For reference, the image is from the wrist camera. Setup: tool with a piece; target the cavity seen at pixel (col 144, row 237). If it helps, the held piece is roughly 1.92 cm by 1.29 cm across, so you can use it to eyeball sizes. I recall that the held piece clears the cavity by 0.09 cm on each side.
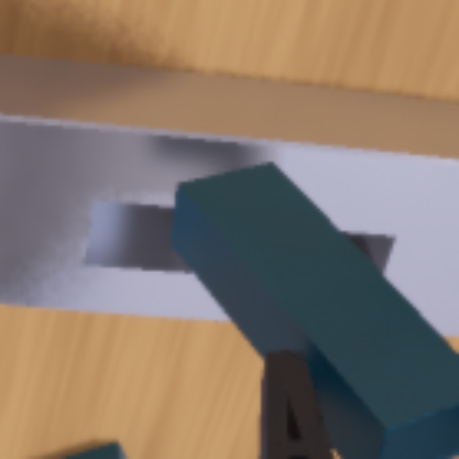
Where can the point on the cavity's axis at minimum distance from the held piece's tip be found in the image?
[150, 274]

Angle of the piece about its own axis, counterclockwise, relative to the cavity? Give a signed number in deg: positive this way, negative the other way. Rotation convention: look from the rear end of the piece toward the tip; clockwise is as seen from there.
6

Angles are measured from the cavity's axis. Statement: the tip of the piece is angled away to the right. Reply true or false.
false

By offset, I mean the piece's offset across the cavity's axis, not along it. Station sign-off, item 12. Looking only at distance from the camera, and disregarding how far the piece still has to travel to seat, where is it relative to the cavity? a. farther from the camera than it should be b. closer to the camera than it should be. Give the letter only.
b

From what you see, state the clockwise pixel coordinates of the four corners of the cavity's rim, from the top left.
[94, 200], [205, 209], [190, 273], [83, 265]

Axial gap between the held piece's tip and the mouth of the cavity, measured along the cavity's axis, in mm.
12.0 mm

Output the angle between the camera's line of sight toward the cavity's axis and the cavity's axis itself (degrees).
34 deg

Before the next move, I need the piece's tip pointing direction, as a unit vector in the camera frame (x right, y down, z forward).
[-0.37, -0.56, 0.75]

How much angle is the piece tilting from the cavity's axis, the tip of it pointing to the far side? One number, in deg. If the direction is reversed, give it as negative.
-9

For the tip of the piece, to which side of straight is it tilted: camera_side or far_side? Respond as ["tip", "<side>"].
["tip", "camera_side"]

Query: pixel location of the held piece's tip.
[220, 202]

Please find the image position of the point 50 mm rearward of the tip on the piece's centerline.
[383, 386]

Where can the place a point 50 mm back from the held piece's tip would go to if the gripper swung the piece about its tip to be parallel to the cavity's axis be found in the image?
[275, 389]

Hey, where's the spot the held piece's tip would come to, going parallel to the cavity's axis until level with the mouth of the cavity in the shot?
[210, 167]
